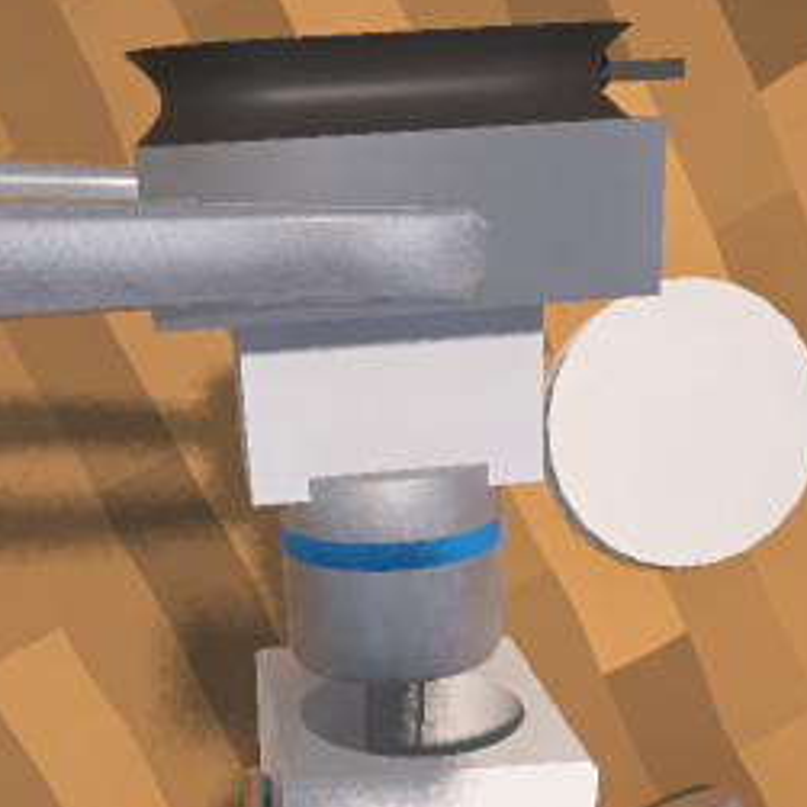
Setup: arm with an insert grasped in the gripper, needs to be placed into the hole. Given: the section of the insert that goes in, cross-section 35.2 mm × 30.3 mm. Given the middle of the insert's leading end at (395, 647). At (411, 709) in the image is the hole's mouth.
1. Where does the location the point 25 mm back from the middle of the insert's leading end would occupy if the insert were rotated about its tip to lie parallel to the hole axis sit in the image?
(397, 474)
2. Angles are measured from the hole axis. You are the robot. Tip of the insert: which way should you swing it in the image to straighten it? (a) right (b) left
b
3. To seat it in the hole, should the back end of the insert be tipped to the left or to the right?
right
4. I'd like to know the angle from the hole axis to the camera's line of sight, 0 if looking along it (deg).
66.4
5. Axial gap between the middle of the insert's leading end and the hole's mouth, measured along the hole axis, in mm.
5.7 mm
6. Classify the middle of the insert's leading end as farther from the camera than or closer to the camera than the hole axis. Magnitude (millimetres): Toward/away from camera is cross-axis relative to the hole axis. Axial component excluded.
8.9 mm farther
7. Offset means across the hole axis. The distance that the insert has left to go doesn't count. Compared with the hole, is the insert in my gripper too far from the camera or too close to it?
It's too far from the camera.
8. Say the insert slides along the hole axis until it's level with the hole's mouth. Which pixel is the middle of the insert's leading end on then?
(395, 684)
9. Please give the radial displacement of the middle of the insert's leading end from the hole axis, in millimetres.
9.2
